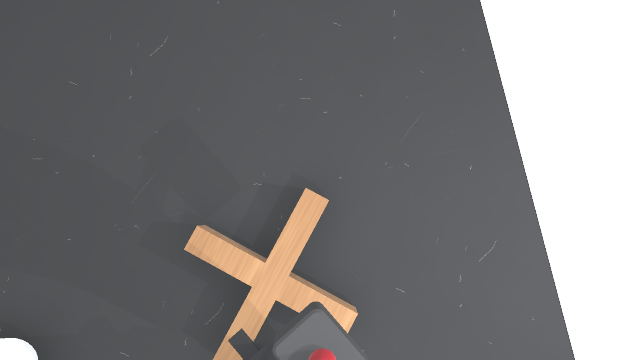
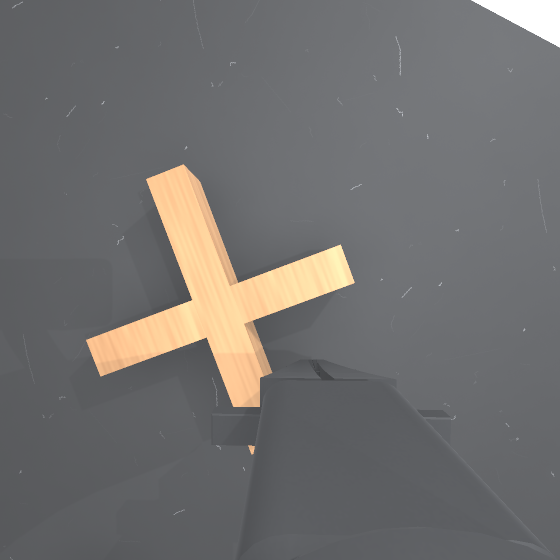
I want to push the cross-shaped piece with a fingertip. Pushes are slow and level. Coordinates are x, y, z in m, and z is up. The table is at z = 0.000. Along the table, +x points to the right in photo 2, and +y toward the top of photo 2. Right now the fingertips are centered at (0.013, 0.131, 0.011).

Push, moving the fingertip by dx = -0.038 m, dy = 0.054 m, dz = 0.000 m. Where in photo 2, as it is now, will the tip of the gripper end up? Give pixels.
(251, 281)

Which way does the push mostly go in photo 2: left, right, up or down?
up

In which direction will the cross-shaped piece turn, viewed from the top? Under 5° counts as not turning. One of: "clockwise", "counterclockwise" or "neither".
counterclockwise

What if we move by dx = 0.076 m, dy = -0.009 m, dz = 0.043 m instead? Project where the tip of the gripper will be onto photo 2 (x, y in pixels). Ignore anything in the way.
(486, 421)

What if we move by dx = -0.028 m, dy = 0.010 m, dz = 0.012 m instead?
(266, 356)

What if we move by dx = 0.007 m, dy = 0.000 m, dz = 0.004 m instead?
(324, 368)
